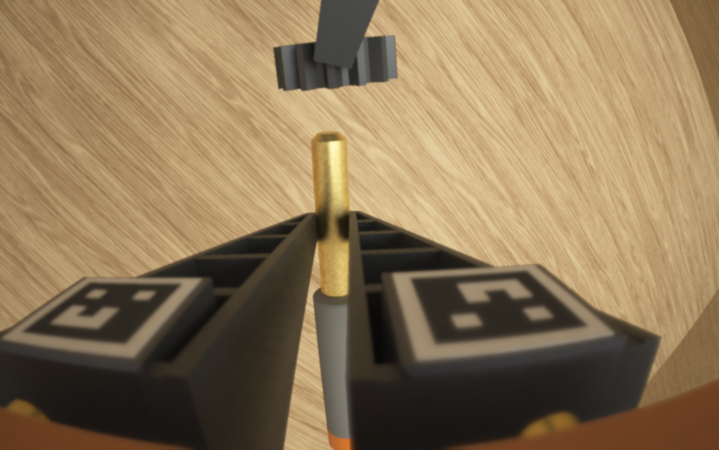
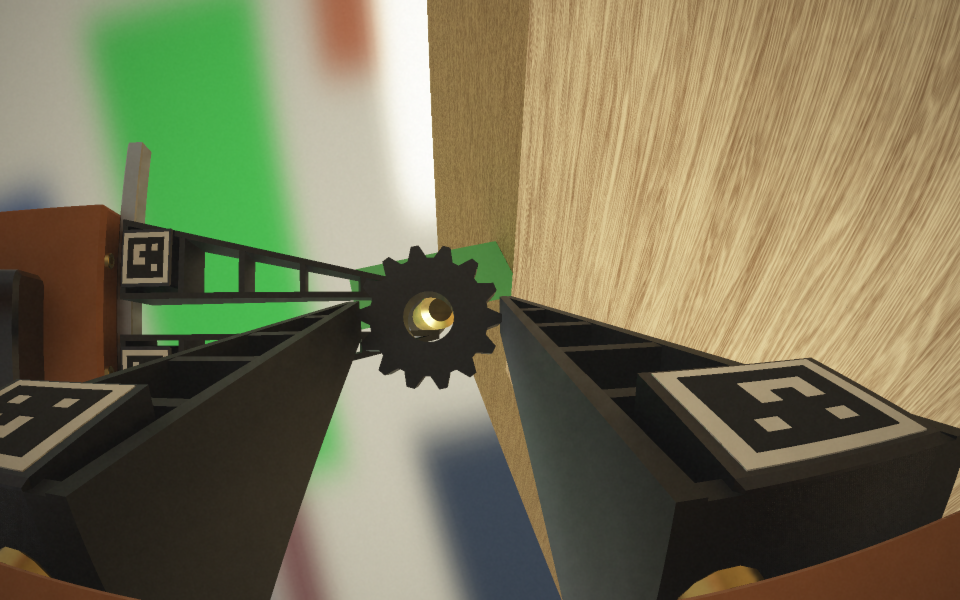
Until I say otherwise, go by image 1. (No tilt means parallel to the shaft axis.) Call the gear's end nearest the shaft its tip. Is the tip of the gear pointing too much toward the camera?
No
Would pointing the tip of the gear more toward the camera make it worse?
No
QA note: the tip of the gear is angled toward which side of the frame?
Right
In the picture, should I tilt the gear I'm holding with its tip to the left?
Yes
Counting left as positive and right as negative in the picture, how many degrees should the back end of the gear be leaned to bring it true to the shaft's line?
-3°
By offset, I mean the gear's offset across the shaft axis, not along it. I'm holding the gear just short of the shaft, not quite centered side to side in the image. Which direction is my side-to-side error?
Rightward.
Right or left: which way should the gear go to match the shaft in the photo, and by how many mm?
Left, 3.2 mm
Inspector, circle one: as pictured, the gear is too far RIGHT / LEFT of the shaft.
Right
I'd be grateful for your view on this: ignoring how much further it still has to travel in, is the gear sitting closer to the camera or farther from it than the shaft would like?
closer
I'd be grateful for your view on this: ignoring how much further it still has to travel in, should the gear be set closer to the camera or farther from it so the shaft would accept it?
farther
